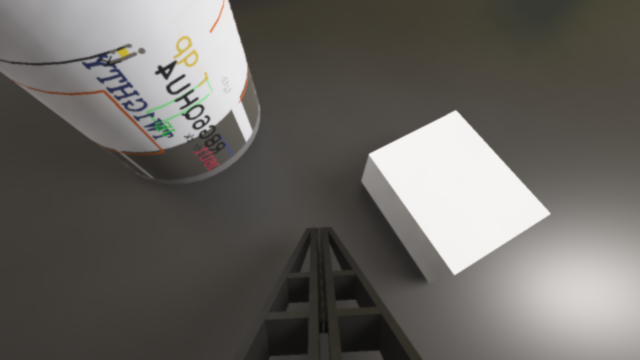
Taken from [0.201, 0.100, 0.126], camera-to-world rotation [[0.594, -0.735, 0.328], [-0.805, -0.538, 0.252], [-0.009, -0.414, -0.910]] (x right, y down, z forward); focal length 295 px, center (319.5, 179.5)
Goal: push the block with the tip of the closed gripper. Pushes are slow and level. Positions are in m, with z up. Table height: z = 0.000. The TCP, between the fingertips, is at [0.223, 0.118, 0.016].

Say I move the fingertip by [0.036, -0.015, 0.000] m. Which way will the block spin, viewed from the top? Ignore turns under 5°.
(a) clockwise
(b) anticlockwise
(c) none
a

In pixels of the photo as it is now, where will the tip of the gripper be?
[401, 182]

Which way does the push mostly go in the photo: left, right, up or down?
right

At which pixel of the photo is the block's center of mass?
[442, 195]

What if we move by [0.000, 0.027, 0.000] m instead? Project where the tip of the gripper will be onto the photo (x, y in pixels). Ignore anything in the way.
[264, 192]

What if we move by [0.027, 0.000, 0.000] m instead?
[358, 179]
